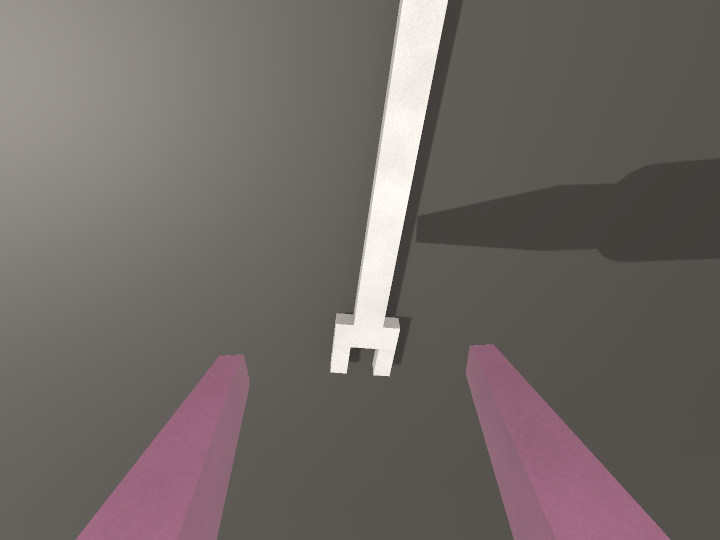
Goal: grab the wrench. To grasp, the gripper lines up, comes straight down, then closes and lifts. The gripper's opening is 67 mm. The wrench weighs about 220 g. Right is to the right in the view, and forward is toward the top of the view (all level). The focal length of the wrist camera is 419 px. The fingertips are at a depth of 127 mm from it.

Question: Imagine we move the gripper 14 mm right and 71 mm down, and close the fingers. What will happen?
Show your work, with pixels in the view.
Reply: Open fingertips: (310, 249) and (459, 244)
Their height above the table: 12 mm
Way in: clear.
Between the pads: nothing. They close 3 mm short of it.
Answer: The fingers miss it, and close on air.

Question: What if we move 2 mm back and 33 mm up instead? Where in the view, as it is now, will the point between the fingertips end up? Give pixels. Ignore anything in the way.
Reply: (361, 469)

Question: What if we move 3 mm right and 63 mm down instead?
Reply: (360, 257)

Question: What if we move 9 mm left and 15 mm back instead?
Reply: (329, 397)

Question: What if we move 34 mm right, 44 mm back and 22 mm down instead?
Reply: (441, 402)
